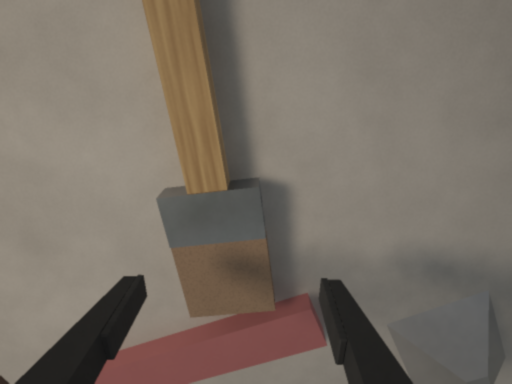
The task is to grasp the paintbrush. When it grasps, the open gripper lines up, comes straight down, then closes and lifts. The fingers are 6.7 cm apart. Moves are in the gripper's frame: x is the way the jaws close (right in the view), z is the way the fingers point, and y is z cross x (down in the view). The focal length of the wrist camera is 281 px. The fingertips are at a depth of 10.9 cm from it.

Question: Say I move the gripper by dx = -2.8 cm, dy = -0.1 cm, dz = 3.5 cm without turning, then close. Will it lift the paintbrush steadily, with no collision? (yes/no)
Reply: no

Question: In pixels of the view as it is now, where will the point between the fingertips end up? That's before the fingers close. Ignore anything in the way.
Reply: (183, 235)

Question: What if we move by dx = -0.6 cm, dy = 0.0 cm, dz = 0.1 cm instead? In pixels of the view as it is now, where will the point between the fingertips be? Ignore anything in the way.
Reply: (216, 284)

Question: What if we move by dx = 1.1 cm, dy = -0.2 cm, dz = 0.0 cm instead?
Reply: (262, 283)

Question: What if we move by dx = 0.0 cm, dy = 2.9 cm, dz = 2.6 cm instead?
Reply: (238, 296)

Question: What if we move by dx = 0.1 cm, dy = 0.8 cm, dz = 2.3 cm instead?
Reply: (239, 267)
